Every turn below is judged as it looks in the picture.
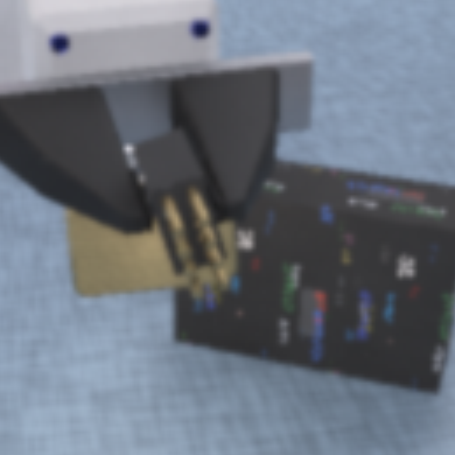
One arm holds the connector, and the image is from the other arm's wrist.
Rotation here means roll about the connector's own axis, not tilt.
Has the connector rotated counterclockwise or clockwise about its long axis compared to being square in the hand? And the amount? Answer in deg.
Counterclockwise, 15.2°
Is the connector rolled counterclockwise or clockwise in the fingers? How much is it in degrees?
Counterclockwise, 15.2°
